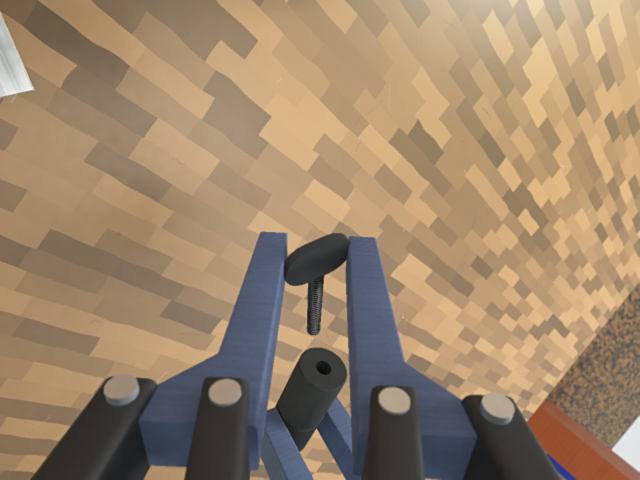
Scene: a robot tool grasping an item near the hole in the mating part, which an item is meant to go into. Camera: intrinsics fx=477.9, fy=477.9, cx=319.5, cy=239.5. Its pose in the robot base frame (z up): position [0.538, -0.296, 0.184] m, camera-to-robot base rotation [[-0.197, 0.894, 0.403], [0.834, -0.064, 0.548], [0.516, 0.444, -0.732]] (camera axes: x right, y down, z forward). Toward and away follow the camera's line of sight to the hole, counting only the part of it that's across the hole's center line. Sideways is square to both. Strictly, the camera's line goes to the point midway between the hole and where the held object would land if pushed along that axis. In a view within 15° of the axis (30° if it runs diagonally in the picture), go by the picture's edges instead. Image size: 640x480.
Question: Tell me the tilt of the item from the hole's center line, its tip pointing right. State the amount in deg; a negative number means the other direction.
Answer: 10.2
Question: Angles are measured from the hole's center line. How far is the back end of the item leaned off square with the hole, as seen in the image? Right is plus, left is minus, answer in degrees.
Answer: -10.2°
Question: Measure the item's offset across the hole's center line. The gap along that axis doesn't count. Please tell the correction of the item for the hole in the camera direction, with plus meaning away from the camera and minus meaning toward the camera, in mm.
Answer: -3.2 mm
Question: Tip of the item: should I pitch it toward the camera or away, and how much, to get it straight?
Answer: Toward, 19.2°
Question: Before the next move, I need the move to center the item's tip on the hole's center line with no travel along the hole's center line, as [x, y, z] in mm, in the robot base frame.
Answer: [2.1, 2.5, 7.6]
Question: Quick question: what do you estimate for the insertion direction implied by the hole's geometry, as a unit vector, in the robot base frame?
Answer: [0.96, 0.00, -0.27]
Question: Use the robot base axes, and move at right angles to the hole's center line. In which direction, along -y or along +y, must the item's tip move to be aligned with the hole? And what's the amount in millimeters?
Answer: 2.5 mm +y
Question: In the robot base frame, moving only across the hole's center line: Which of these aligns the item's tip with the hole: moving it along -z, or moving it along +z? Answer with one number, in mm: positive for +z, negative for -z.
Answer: 7.6
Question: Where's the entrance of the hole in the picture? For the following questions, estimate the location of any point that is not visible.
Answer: [323, 367]
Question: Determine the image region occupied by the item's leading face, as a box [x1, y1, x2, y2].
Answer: [306, 323, 320, 335]
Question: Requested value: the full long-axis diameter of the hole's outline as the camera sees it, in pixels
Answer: 17
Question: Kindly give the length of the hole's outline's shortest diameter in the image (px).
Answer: 13
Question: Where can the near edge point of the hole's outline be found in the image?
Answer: [320, 373]
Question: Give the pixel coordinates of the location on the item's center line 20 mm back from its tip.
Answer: [315, 292]
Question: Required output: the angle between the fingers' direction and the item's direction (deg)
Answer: 70.3
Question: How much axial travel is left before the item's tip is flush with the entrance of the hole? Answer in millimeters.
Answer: 8.3 mm
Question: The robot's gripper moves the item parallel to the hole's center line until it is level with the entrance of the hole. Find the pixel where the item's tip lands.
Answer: [304, 347]
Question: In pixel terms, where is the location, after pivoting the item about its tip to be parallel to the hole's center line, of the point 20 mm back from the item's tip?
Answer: [337, 281]
